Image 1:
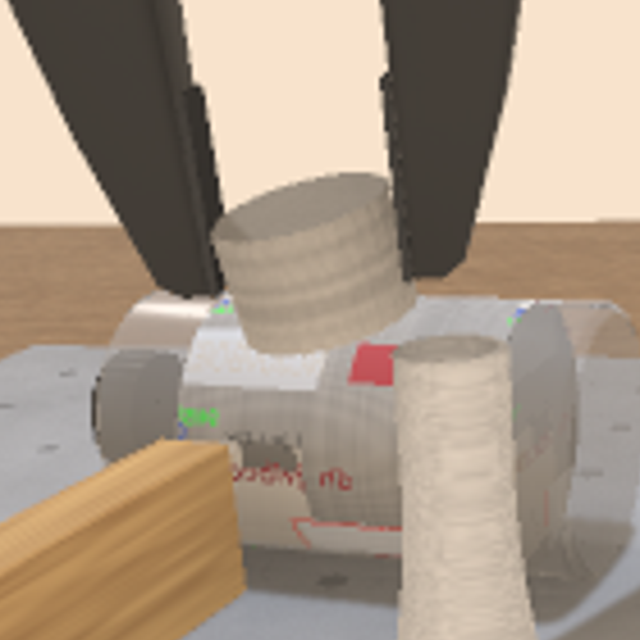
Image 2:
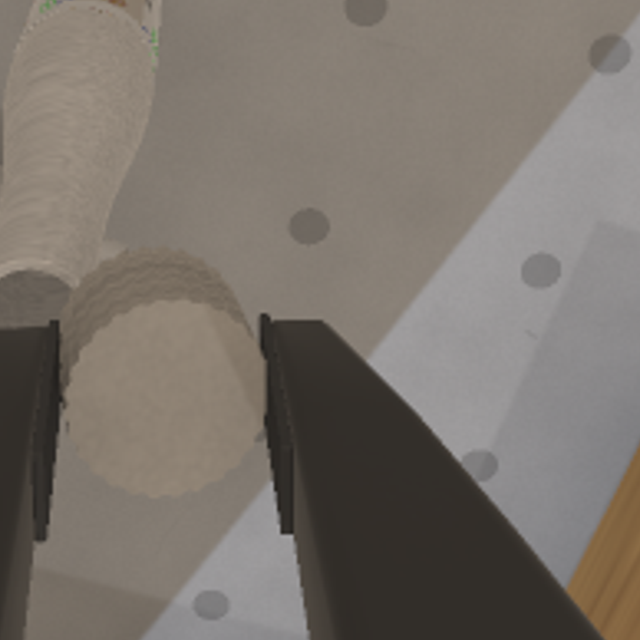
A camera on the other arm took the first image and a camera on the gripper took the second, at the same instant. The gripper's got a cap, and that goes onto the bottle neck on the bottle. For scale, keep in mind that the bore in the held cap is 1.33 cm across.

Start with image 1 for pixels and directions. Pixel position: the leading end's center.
[332, 317]

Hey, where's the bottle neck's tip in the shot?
[450, 347]

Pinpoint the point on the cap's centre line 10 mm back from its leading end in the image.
[302, 218]

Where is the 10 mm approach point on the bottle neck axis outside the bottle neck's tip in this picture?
[444, 243]

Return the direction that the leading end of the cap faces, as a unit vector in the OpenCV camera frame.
[0.24, 0.82, 0.53]

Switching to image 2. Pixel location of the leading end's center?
[150, 336]

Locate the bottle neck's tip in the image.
[31, 313]

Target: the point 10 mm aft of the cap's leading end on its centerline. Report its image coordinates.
[166, 391]

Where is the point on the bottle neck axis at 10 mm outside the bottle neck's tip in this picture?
[16, 381]

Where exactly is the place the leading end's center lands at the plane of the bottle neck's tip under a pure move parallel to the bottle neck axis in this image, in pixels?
[151, 315]

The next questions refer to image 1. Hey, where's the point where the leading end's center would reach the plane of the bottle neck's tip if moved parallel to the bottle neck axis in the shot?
[335, 350]

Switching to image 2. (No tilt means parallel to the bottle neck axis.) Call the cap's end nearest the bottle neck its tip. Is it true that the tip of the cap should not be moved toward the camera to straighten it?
No

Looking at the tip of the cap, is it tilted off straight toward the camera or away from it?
Away

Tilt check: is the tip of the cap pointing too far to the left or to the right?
left

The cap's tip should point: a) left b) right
b

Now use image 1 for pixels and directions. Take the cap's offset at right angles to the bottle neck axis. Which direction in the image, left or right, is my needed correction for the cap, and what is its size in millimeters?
Right, 11.2 mm

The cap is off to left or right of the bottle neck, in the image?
Left
